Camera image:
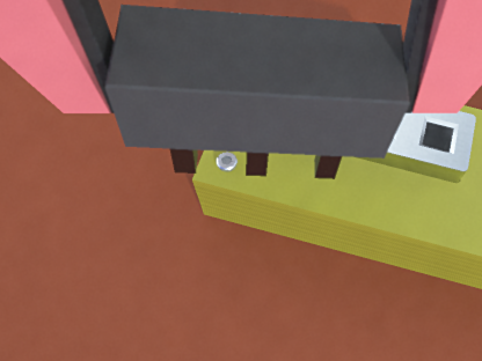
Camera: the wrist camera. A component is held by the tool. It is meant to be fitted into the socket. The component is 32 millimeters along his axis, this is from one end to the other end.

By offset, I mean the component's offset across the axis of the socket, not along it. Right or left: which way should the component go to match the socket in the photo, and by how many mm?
Right, 22.4 mm
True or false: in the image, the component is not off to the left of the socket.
False
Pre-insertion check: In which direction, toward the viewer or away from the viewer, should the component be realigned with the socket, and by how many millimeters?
Away from the viewer, 18.9 mm
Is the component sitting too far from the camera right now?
No
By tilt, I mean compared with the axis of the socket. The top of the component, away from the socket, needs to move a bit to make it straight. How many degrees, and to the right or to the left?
4° to the left
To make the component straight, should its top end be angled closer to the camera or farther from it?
It should be angled closer to the camera.
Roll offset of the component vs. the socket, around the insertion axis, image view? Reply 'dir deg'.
ccw 16
